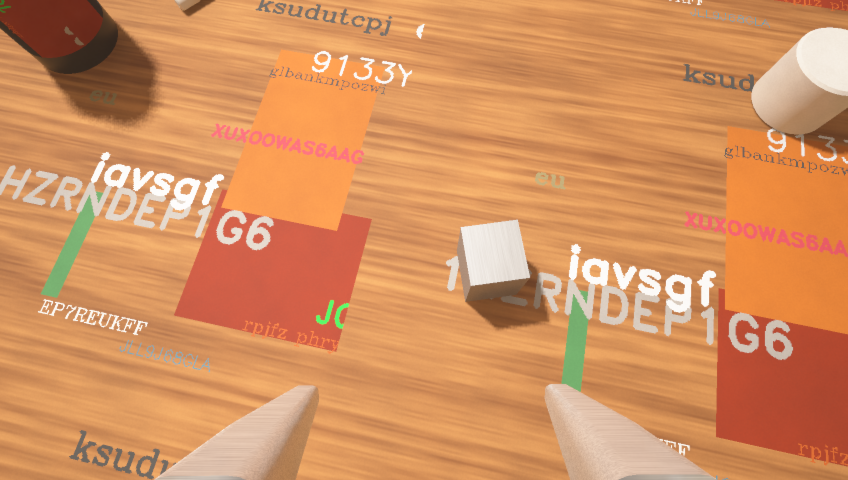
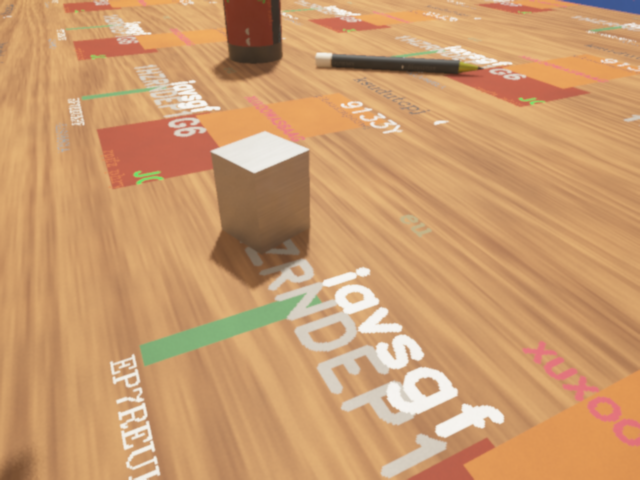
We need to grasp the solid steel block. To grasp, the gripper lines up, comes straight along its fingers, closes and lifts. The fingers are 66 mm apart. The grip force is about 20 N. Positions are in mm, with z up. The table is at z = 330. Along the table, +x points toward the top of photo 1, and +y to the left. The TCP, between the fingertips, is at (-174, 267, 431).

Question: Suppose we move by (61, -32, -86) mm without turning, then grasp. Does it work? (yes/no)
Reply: yes

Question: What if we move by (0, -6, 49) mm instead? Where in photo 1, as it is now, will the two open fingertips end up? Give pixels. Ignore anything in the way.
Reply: (291, 392) and (633, 390)

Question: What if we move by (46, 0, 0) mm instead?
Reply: (328, 245) and (533, 243)
